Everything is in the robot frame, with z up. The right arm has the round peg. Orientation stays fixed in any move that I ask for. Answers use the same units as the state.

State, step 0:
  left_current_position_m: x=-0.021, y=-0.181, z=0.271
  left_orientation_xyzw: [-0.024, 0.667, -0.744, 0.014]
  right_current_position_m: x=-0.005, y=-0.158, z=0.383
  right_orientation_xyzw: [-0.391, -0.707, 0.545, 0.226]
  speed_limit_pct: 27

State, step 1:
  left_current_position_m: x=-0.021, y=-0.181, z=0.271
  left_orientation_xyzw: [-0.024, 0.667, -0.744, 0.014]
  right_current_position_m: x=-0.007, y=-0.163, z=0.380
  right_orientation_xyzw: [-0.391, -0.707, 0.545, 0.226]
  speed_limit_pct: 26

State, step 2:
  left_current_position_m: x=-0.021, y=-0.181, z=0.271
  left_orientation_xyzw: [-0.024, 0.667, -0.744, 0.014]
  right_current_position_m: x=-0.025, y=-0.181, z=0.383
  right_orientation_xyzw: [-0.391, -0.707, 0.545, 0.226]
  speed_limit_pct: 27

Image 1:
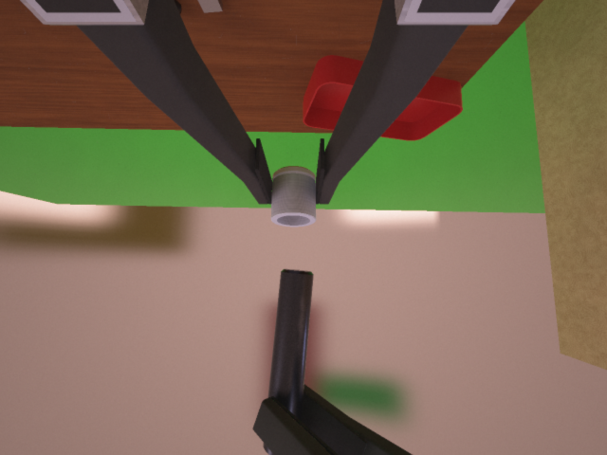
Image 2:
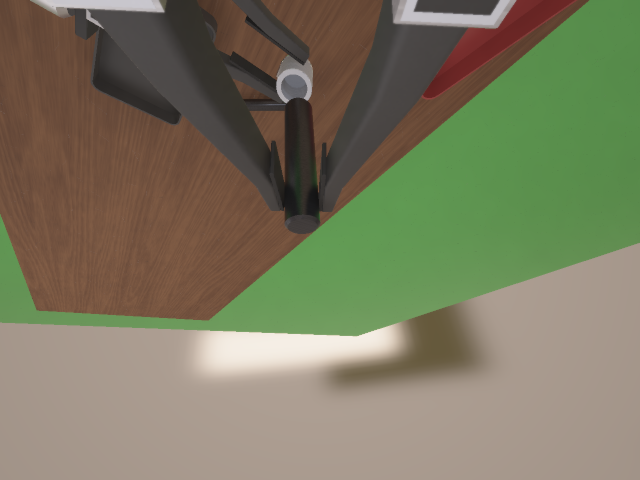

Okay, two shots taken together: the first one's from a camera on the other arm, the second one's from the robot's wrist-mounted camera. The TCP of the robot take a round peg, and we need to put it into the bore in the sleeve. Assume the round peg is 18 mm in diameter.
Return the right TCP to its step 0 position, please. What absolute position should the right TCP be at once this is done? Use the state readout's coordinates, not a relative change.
x=-0.005, y=-0.158, z=0.383
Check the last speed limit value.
27%
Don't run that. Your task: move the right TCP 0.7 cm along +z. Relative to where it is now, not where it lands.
x=0.000, y=0.000, z=0.007
